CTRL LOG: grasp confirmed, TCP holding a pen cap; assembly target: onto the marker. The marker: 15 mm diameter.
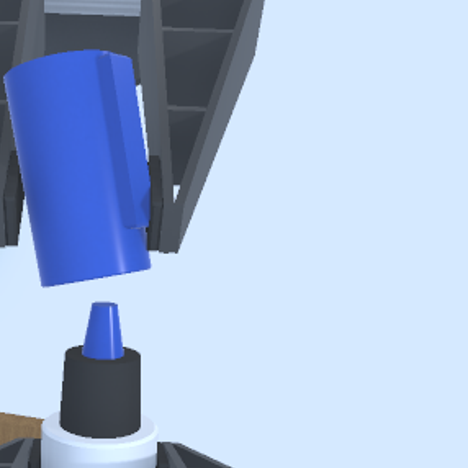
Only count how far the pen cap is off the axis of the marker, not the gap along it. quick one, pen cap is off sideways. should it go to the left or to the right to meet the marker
to the right

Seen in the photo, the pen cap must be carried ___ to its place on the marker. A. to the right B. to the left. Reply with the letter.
A

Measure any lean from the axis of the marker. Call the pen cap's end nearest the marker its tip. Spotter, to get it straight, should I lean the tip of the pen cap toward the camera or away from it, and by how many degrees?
Away from the camera, 9°

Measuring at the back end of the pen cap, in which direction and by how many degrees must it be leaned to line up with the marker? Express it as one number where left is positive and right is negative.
-12°

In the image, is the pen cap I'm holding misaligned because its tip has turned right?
Yes

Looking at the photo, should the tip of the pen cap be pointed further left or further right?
It should be pointed further left.
